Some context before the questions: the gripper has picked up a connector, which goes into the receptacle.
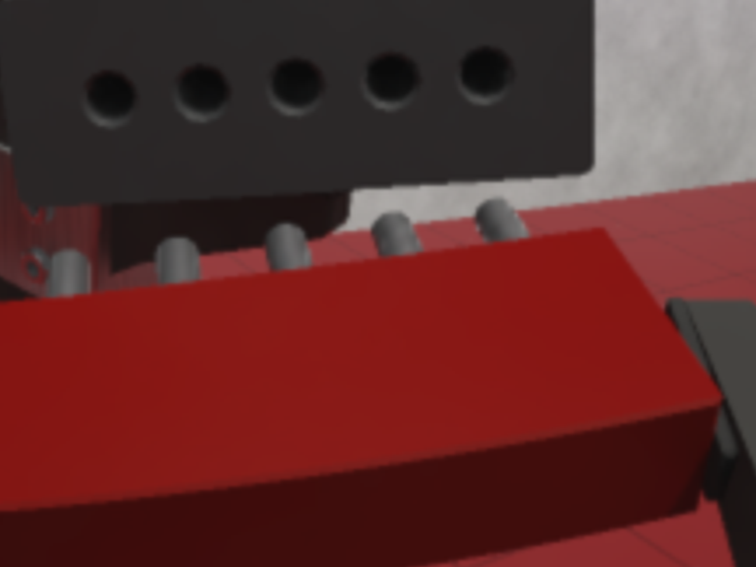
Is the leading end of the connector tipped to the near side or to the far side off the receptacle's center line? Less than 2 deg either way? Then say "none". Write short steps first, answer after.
Leading end at [285, 242]
20 mm back along its center line: [330, 416]
If it were straight, that would be at [269, 371]
The difference has a component of 41.5 px to the far side
At about 14.77 px/mm, that's 41.5 / 14.77 = 2.8 mm
Its tail end leans asin(2.8 / 20) = 8° that way, so its leading end points to the near side
So: Near side

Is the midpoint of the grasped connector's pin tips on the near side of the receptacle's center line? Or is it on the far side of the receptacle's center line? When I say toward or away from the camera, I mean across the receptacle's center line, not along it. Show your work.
Leading end at [285, 242], receptacle at [295, 86]
Gap along the axis ≈ 15.0 mm
Pushed straight in, it lands at [292, 177]
Its miss has a component of 90.5 px to the far side
Scale that way ≈ 11.27 px/mm
Offset = 90.5 / 11.27 = 8.0 mm
So: Far side

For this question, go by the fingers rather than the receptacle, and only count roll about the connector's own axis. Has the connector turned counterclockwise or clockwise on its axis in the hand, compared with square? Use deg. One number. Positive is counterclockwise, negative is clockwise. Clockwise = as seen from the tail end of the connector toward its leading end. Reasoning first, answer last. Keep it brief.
Across its leading end, its midline runs from [49, 270] to [512, 213]
Square in the fingers, that would run from [47, 258] to [511, 225]
So it's rolled about 3° counterclockwise
So: 3

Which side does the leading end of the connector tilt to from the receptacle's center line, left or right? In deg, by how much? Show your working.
Leading end at [285, 242]
20 mm back along its center line: [330, 416]
If it were straight, that would be at [269, 371]
The difference has a component of 67.3 px right
At about 17.09 px/mm, that's 67.3 / 17.09 = 3.9 mm
Its tail end leans asin(3.9 / 20) = 11° that way, so its leading end points left
So: Left, 11 deg
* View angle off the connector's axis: 32 deg
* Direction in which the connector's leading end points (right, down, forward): [-0.14, -0.44, 0.89]
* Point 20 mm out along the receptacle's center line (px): [285, 159]
